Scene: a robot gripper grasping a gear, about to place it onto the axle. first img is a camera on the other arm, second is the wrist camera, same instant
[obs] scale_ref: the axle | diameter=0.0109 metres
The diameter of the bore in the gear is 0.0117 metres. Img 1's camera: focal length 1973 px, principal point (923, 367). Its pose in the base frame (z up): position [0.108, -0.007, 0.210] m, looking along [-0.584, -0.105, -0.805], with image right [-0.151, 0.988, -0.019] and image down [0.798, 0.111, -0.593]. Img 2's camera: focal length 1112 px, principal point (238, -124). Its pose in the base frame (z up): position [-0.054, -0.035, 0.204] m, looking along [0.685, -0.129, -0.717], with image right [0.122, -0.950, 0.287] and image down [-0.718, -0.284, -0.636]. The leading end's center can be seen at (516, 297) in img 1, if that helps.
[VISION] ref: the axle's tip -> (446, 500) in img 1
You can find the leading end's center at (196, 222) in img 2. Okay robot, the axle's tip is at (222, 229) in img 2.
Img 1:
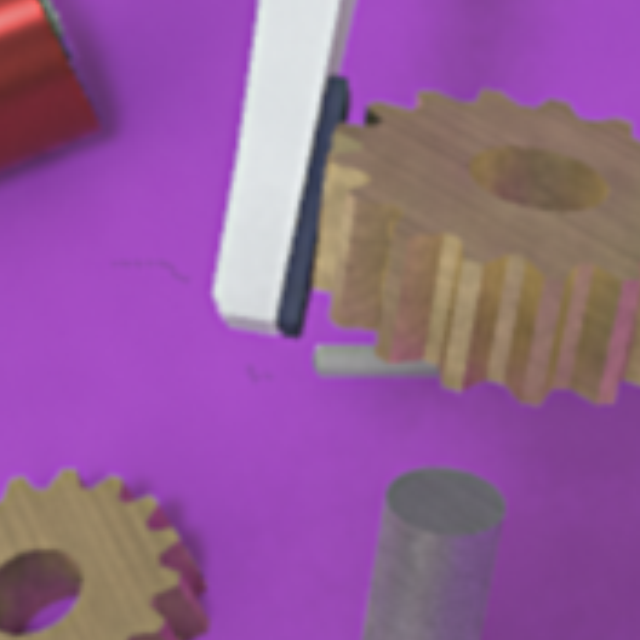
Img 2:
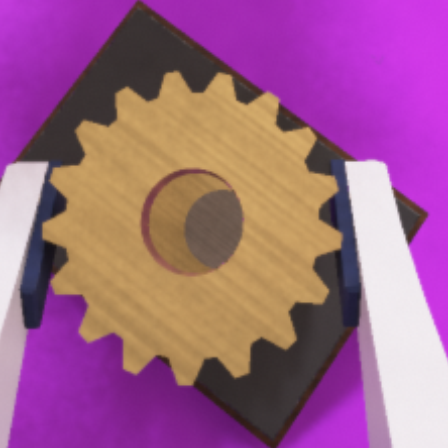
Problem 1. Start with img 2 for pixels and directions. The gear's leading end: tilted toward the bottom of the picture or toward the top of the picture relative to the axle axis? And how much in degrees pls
0.5 degrees down
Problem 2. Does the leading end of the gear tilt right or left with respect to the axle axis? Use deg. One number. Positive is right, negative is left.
+0.1
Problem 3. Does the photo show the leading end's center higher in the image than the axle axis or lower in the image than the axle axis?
Higher
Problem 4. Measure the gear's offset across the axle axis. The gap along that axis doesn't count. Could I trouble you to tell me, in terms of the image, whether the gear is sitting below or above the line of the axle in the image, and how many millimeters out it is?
Above, 1.0 mm
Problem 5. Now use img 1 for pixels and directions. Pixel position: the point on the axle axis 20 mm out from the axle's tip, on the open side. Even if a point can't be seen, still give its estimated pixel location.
(479, 313)
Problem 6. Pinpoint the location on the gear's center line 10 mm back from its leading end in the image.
(535, 195)
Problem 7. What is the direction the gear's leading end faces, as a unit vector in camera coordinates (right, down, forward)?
[-0.26, 0.84, 0.47]
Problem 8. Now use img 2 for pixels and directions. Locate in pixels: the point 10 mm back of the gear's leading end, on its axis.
(192, 221)
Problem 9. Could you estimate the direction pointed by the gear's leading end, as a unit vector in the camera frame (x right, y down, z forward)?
[0.00, 0.30, 0.95]
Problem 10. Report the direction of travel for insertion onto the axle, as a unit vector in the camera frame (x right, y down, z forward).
[0.00, 0.29, 0.96]
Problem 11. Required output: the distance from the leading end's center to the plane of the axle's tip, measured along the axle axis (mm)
22.8
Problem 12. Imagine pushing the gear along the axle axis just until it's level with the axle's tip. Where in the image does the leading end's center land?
(202, 222)
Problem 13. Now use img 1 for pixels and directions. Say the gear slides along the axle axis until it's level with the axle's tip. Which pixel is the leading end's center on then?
(476, 511)
